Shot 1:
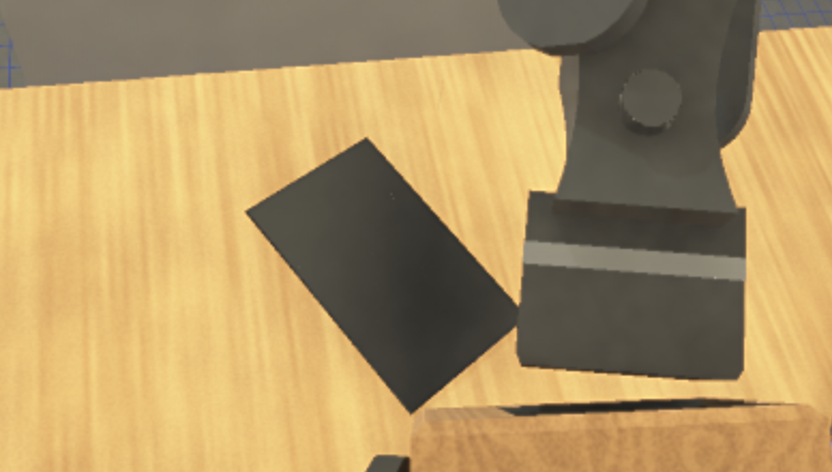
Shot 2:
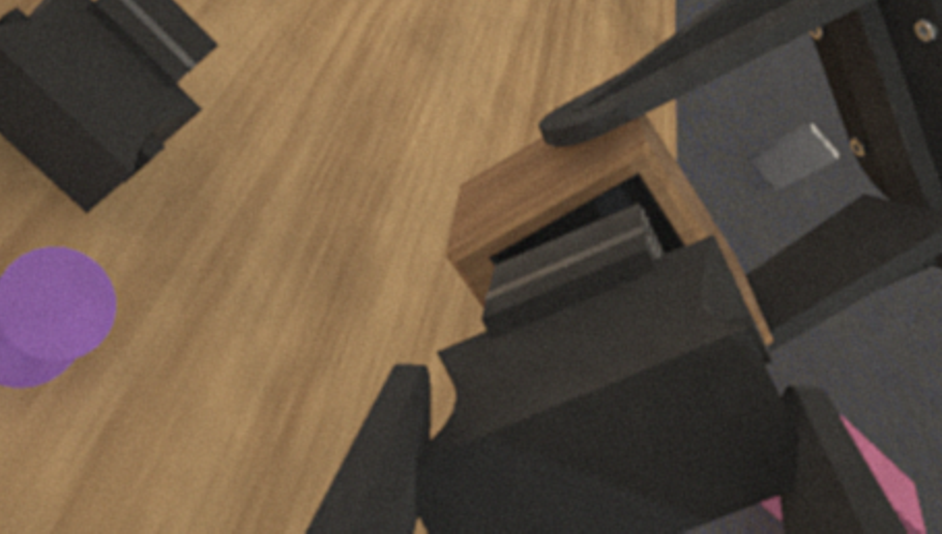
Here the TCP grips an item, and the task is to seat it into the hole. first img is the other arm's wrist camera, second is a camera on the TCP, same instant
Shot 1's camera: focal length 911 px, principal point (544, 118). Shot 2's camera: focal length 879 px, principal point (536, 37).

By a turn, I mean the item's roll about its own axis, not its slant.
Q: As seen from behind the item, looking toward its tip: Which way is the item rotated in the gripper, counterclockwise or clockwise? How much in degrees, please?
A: counterclockwise, 27 degrees
